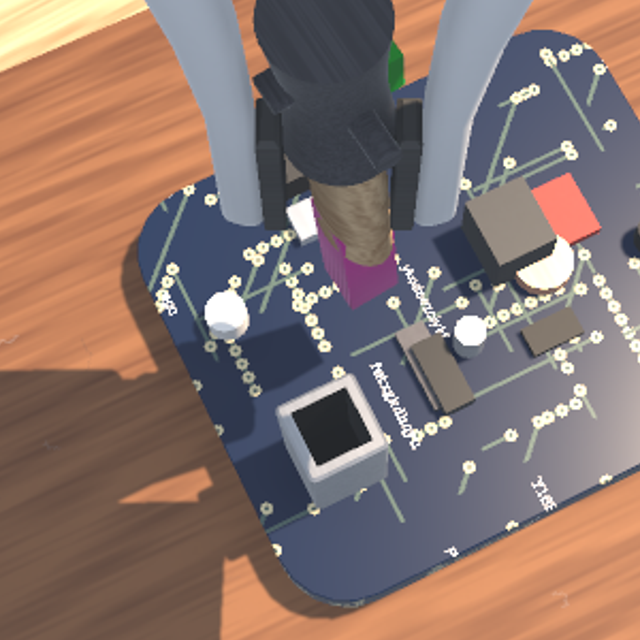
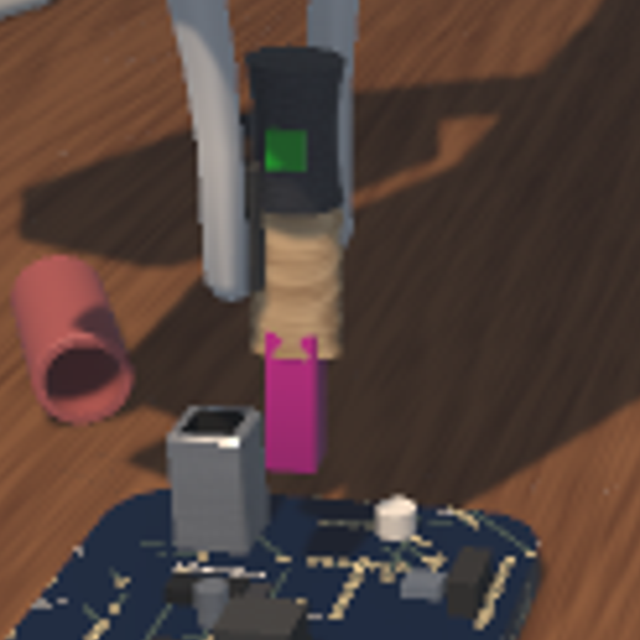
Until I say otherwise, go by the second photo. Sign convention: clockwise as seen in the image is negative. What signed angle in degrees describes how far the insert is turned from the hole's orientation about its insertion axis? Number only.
5

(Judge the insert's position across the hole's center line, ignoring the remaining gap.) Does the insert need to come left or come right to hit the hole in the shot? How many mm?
Left, 9.4 mm

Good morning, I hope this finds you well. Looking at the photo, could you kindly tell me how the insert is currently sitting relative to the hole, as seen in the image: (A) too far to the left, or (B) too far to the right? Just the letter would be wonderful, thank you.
B

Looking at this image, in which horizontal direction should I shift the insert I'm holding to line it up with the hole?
To the left.

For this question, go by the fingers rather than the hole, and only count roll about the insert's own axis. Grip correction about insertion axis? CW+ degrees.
+31°

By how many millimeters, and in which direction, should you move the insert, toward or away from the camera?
14.2 mm away from the camera

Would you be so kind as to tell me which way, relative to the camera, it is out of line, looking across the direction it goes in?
Toward the camera

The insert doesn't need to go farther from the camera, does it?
Yes, it does.

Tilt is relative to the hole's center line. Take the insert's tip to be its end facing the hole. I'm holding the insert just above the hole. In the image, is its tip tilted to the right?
No

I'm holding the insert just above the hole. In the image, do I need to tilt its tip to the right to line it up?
Yes
